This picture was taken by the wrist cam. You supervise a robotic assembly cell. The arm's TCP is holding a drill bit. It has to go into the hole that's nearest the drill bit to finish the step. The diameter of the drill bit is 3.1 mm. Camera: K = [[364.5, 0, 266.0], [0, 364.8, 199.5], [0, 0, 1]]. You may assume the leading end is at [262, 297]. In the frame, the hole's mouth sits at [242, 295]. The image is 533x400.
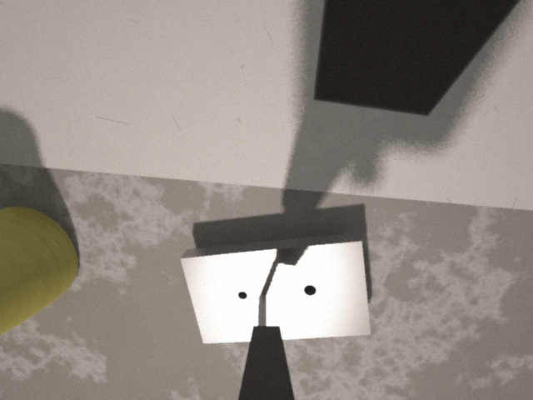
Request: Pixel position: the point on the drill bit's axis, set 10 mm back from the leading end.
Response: [262, 311]
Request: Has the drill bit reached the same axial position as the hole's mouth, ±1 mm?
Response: Yes
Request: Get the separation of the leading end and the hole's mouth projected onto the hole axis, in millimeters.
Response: 0.3
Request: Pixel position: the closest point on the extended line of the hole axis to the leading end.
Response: [242, 295]
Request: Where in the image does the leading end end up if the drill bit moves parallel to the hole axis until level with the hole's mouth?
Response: [262, 296]
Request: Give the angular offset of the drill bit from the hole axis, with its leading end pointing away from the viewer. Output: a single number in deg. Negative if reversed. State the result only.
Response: 6
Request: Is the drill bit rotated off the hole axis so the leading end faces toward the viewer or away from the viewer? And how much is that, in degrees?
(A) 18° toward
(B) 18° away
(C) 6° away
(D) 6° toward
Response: C
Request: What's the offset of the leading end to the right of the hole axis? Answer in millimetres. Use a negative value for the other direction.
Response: 7.9
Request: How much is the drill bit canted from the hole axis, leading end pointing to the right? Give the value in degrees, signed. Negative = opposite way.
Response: -6
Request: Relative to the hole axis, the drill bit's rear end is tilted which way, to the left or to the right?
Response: Right
